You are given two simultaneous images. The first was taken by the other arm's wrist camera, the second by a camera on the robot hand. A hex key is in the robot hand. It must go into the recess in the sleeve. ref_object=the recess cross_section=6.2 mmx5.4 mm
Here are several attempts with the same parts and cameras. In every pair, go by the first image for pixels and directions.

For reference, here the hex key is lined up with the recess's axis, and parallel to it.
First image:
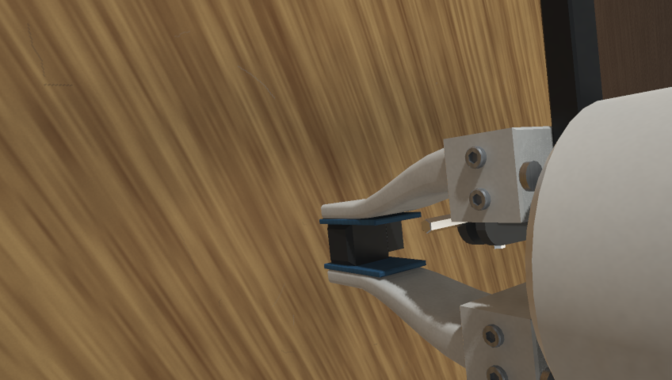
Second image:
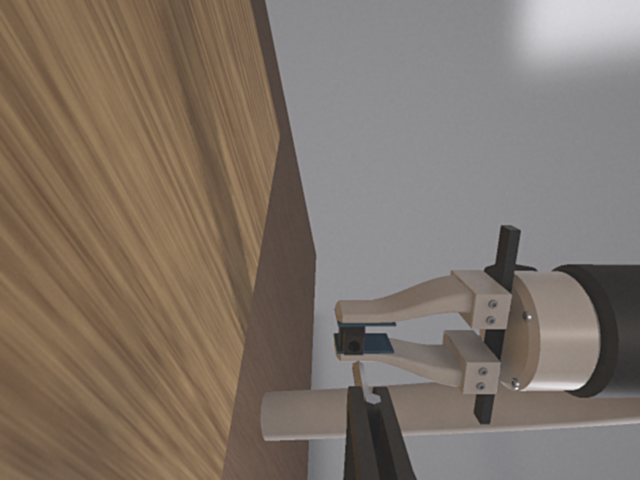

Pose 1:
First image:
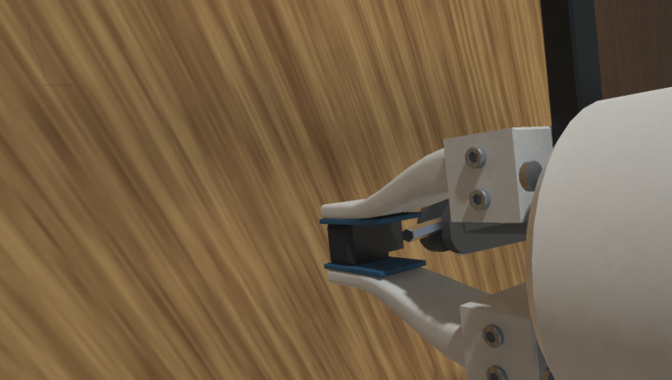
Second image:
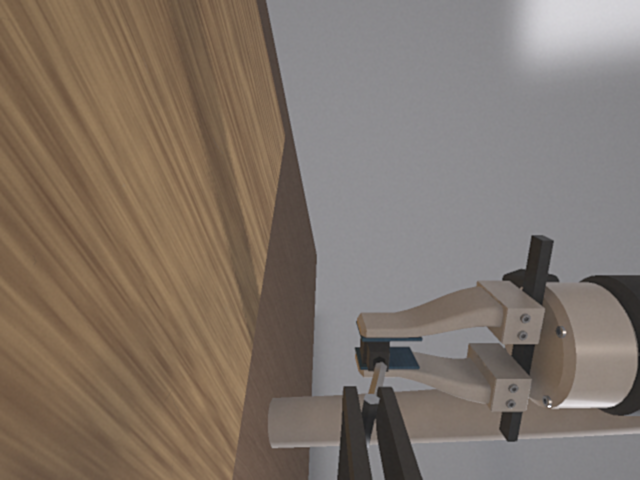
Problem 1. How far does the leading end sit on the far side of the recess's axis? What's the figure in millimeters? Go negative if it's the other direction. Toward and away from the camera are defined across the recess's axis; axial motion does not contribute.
1
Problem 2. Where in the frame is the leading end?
[407, 235]
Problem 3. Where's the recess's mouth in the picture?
[393, 233]
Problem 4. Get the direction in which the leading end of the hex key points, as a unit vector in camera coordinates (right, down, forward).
[-0.58, 0.08, -0.81]

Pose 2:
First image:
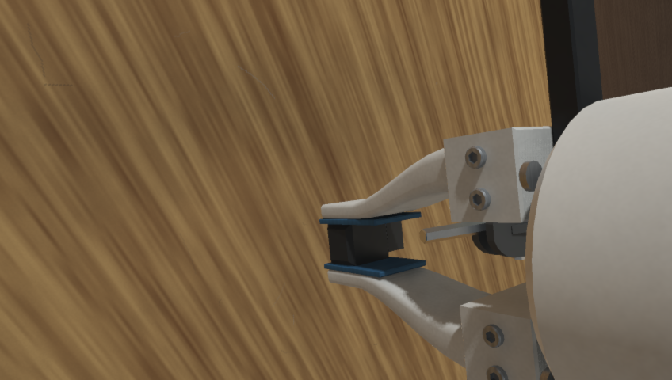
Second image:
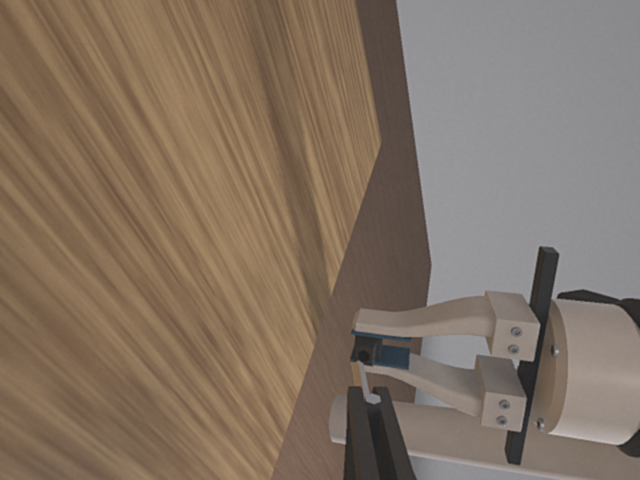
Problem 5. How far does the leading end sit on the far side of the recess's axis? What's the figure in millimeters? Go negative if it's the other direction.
1
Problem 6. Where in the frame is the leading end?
[422, 236]
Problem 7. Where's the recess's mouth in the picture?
[393, 233]
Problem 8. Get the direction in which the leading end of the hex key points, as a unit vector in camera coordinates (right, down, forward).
[-0.92, 0.11, -0.37]

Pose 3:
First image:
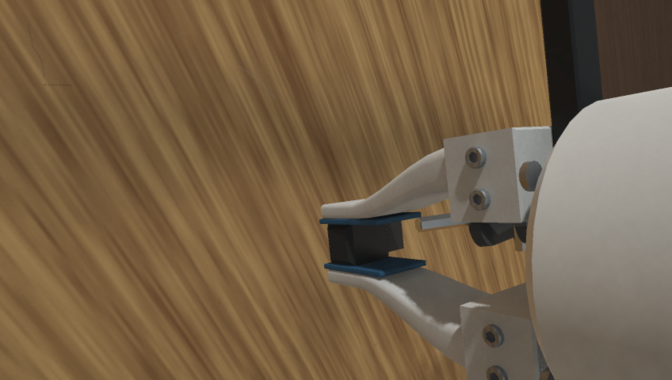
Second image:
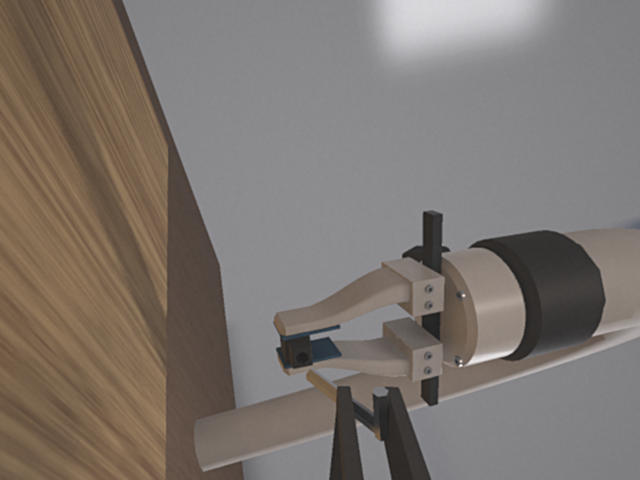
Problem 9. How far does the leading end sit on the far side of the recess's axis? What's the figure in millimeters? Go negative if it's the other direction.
-1
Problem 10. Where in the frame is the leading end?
[417, 225]
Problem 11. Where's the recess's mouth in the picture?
[393, 233]
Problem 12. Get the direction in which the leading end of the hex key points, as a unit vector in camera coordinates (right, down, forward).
[-0.95, 0.10, -0.30]
